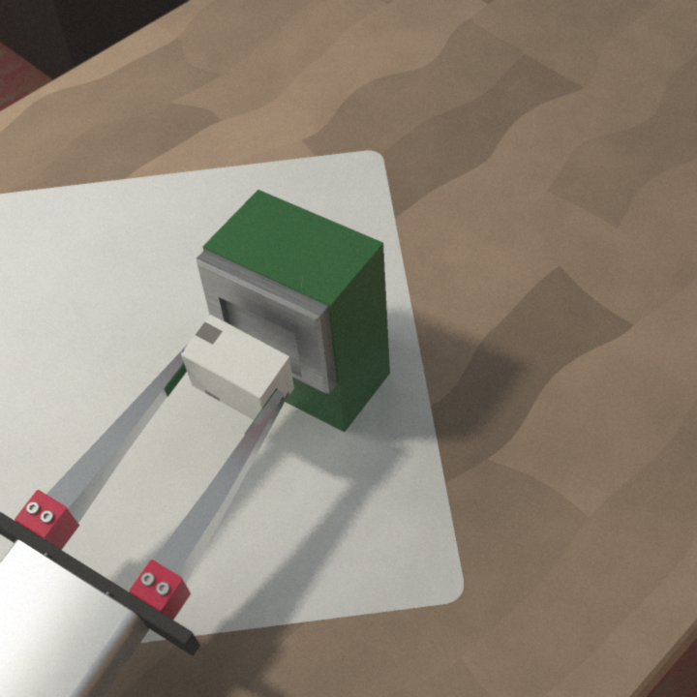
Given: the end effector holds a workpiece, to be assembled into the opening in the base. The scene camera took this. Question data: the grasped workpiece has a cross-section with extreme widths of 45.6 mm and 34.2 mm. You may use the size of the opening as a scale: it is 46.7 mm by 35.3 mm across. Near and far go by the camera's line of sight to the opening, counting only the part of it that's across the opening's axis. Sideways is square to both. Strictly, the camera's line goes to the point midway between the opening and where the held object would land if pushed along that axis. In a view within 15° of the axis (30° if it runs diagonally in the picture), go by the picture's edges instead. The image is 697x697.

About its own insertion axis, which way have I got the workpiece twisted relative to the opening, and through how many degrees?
Clockwise, through 7 degrees.

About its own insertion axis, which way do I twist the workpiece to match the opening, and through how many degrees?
Counterclockwise, through 7 degrees.

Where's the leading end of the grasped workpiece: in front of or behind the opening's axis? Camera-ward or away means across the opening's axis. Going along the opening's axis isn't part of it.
In front

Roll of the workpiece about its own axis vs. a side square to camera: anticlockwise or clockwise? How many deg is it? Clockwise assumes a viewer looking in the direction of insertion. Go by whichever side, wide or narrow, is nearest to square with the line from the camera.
21° anticlockwise

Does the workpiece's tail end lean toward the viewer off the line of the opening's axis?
No

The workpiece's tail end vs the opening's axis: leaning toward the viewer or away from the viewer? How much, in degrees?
6° away

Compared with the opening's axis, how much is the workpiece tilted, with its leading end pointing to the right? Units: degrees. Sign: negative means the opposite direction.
-5

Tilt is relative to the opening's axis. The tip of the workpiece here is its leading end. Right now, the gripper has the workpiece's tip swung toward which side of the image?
Left
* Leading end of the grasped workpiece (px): (253, 351)
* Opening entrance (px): (260, 337)
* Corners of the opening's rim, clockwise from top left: (218, 296), (295, 333), (301, 377), (228, 341)
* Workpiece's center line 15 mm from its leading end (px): (236, 374)
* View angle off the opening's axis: 63°
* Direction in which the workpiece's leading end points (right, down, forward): [0.52, -0.76, 0.39]
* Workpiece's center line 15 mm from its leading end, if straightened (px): (235, 371)
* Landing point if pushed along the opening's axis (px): (265, 337)
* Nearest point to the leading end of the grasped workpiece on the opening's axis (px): (248, 351)
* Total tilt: 8°
